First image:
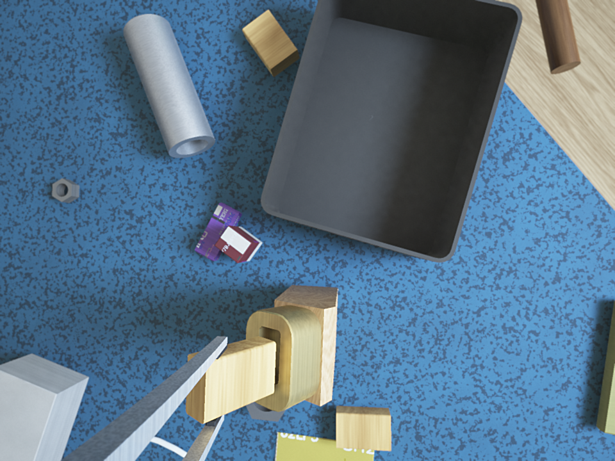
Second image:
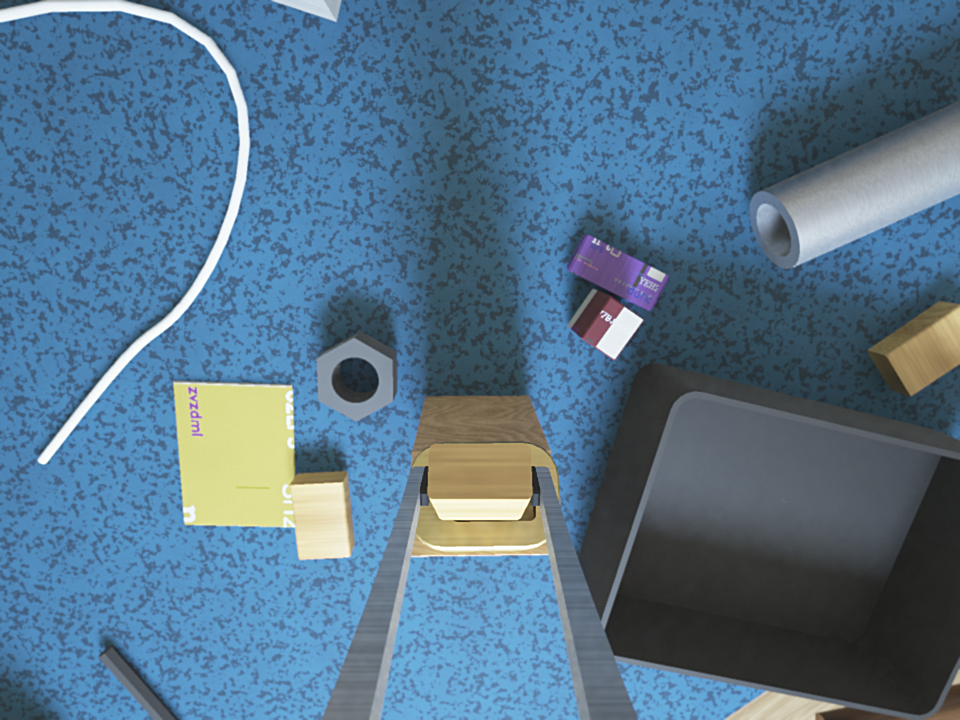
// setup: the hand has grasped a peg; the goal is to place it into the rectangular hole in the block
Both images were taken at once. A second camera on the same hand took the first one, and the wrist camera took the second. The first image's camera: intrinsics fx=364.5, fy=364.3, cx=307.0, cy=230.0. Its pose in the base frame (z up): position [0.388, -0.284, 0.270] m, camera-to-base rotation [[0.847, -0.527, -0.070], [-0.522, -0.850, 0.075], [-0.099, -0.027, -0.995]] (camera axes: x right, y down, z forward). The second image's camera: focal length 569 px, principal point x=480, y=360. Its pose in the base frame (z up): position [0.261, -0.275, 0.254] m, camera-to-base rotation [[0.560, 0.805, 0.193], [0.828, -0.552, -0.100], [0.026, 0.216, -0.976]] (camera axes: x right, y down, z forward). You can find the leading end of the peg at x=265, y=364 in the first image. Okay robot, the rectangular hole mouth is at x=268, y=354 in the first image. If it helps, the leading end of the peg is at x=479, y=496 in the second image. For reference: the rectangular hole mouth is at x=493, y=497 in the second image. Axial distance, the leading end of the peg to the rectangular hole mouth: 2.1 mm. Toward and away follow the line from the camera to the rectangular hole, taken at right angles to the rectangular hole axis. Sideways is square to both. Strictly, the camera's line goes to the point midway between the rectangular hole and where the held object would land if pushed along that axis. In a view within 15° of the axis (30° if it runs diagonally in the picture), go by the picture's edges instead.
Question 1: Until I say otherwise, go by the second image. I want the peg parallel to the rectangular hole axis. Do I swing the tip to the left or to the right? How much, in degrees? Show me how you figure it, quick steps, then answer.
Tip at x=479, y=496
30 mm back along its center line: x=479, y=477
If it were straight, that would be at x=482, y=482
The difference has a component of 2.7 px to the left
At about 4.05 px/mm, that's 2.7 / 4.05 = 0.7 mm
Its rear end leans asin(0.7 / 30) = 1° that way, so its tip points to the right
=> Left, 1 deg
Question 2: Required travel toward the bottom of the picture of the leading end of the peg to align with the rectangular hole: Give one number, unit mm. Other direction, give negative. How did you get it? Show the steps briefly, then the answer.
Tip at x=479, y=496, rectangular hole at x=493, y=497
Gap along the axis ≈ 2.1 mm
Pushed straight in, it lands at x=479, y=497
Its miss has a component of 0.5 px toward the bottom of the picture
Scale that way ≈ 3.42 px/mm
Offset = 0.5 / 3.42 = 0.1 mm
=> -0.1
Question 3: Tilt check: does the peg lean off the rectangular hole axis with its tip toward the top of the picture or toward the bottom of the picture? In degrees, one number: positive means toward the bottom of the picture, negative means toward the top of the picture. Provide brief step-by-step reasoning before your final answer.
Tip at x=479, y=496
30 mm back along its center line: x=479, y=477
If it were straight, that would be at x=482, y=482
The difference has a component of 5.2 px toward the top of the picture
At about 4.1 px/mm, that's 5.2 / 4.1 = 1.3 mm
Its rear end leans asin(1.3 / 30) = 2° that way, so its tip points toward the bottom of the picture
=> 2
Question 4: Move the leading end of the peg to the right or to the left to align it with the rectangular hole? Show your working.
Tip at x=479, y=496, rectangular hole at x=493, y=497
Gap along the axis ≈ 2.1 mm
Pushed straight in, it lands at x=479, y=497
Its miss has a component of 13.4 px to the left
Scale that way ≈ 3.34 px/mm
Offset = 13.4 / 3.34 = 4.0 mm
=> Right
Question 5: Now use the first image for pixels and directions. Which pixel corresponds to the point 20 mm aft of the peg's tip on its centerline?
x=231, y=376
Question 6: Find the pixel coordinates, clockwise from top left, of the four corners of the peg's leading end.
x=257, y=335, x=276, y=341, x=273, y=394, x=255, y=385
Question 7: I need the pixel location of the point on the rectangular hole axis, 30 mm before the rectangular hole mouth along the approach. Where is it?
x=217, y=370
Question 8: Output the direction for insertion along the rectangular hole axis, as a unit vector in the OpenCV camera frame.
[0.62, 0.04, 0.79]
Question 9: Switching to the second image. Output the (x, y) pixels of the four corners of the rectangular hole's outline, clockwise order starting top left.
x=451, y=473, x=534, y=472, x=536, y=520, x=450, y=521
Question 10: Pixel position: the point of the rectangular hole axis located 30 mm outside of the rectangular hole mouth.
x=498, y=483
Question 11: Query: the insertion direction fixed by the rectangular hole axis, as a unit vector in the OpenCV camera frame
[-0.02, 0.34, 0.94]
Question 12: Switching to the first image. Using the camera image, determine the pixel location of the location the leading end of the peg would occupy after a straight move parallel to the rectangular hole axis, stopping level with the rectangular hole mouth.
x=268, y=363
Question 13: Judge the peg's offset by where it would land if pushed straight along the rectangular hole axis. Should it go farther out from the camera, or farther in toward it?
Farther in toward the camera, 1.7 mm.
